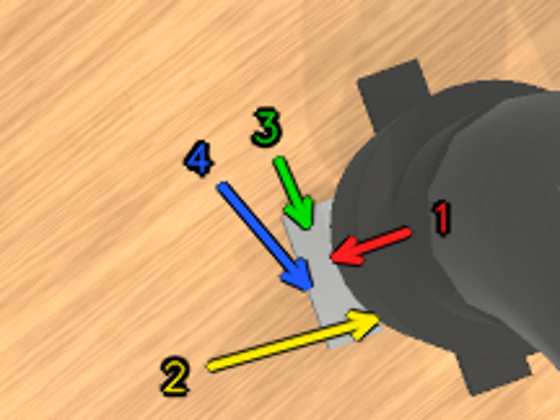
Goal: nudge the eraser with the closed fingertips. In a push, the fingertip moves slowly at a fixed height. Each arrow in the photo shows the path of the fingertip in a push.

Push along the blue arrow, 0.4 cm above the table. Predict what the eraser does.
It slides along with almost no turn.
